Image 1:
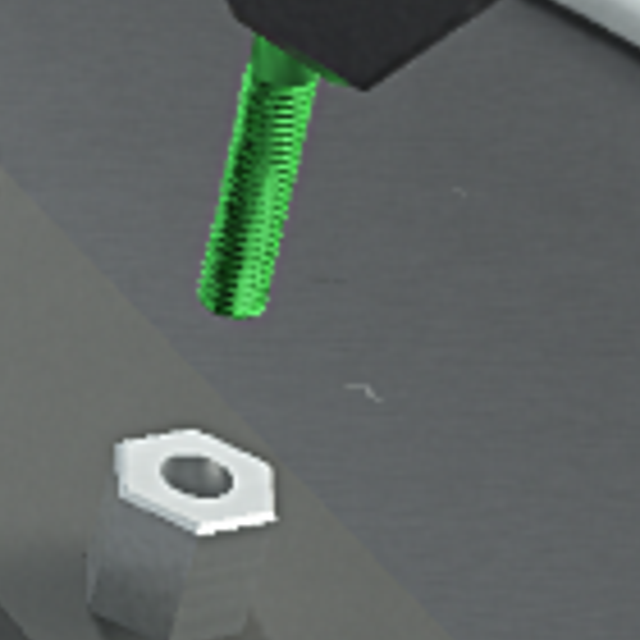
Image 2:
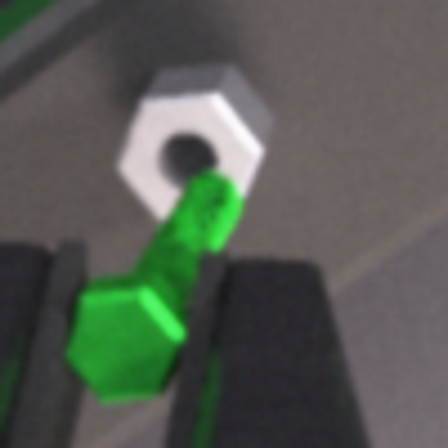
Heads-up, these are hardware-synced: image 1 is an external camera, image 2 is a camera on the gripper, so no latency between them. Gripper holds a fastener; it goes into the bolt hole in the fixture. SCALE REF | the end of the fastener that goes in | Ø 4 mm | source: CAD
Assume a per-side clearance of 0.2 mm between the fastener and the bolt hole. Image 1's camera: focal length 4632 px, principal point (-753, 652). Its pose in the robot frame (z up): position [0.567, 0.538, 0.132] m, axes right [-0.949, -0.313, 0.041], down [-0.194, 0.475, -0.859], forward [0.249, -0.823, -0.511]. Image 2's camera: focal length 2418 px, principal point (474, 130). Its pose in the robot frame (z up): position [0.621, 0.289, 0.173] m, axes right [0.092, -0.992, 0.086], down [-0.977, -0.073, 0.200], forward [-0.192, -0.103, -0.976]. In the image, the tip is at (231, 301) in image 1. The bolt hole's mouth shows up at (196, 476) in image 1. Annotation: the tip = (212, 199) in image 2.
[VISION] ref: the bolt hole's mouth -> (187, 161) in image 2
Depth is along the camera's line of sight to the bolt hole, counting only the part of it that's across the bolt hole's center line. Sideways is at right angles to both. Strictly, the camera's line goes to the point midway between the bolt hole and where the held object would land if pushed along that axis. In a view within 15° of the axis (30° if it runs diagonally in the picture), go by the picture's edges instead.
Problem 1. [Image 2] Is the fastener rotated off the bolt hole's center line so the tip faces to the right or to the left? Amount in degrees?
3 degrees right

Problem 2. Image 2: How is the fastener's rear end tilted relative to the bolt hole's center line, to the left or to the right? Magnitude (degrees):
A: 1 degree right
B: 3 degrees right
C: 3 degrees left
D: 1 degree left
C

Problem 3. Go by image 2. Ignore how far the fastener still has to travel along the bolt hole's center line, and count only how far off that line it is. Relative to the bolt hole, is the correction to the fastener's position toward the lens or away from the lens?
Away from the lens

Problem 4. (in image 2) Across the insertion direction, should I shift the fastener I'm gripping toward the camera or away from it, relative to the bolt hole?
I should shift it away from the camera.

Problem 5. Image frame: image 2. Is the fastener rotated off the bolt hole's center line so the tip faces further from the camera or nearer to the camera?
further

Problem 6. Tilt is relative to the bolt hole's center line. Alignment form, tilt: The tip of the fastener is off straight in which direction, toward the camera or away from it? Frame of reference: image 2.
The tip is off straight by 2° away from the camera.

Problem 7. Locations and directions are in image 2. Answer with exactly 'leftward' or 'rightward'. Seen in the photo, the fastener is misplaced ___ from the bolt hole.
rightward
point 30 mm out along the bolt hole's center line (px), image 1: (319, 36)
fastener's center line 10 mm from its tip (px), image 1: (263, 156)
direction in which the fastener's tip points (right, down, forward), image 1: [-0.05, 0.77, 0.63]
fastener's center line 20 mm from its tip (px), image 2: (157, 290)
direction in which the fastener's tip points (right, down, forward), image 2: [0.06, -0.24, 0.97]
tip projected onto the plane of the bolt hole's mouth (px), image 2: (232, 154)
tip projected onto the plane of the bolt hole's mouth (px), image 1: (191, 444)
